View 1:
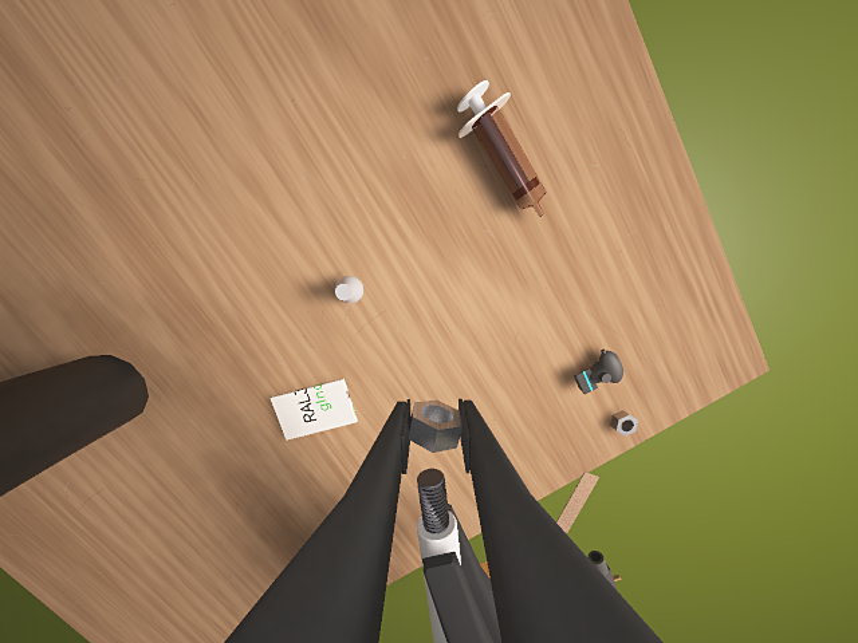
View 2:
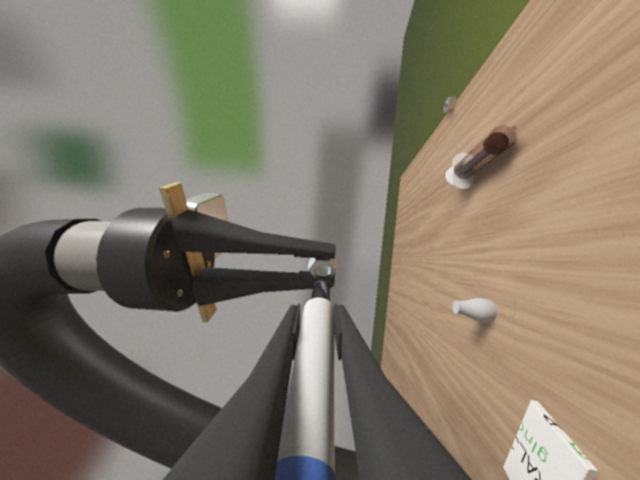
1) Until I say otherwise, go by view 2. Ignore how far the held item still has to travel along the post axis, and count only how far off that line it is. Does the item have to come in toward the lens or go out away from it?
out
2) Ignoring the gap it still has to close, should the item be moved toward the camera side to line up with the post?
No
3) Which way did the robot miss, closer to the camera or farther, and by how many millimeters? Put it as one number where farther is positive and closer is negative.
-2.8 mm
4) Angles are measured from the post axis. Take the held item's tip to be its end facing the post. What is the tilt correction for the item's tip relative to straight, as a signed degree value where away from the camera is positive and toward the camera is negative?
-18°
